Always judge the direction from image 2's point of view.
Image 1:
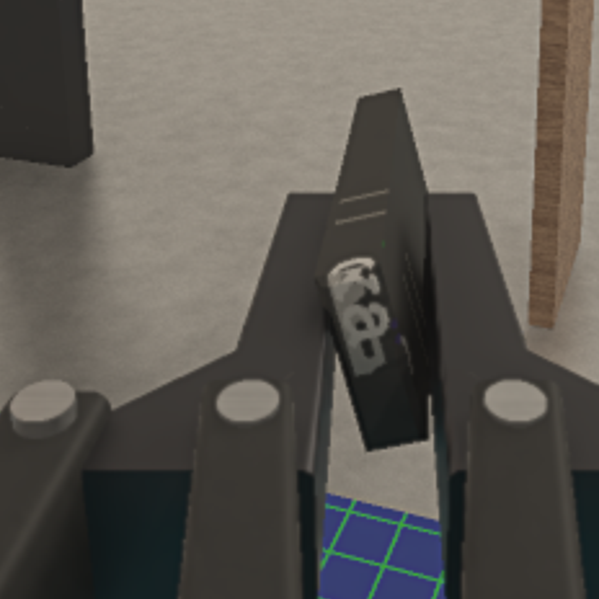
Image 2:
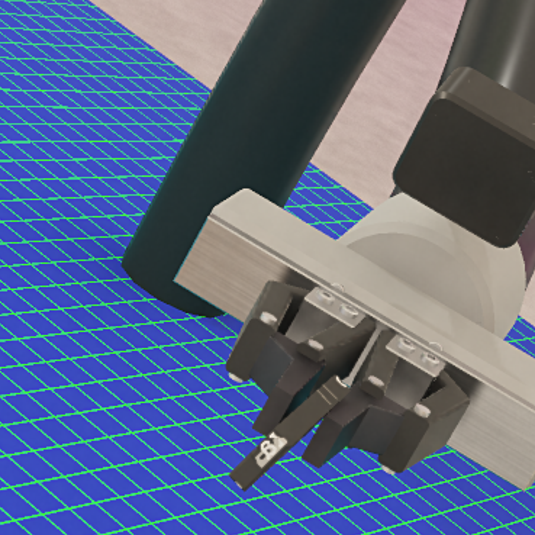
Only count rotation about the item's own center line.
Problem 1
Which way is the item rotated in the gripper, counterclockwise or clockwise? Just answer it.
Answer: Clockwise
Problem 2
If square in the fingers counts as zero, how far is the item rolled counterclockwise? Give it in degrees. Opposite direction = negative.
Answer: -14.6
